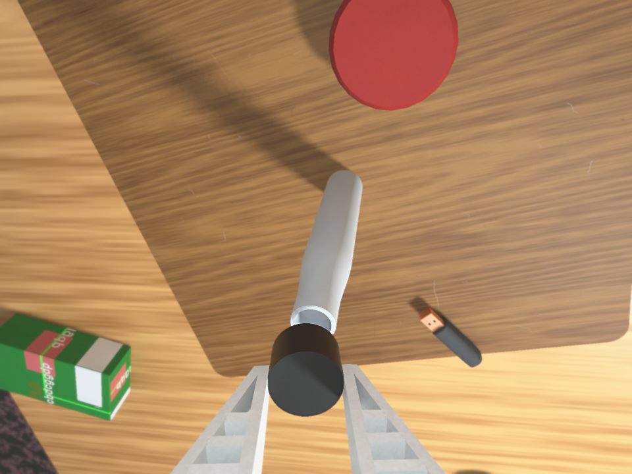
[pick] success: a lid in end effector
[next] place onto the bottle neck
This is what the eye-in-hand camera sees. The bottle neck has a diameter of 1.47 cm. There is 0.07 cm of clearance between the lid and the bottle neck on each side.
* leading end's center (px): (305, 353)
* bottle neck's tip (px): (312, 324)
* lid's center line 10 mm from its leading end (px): (305, 373)
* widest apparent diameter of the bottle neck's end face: 47 px
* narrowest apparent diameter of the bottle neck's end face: 35 px
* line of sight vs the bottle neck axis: 42 degrees
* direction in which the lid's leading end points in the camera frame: [-0.03, -0.29, 0.96]
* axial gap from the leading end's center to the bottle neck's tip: 12.1 mm
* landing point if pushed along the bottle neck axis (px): (312, 325)
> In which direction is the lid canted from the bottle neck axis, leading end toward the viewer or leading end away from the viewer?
away
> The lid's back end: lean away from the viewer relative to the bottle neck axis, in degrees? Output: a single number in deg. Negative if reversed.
-15
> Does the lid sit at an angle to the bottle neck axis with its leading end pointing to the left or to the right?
left
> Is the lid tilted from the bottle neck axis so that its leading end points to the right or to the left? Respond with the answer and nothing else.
left
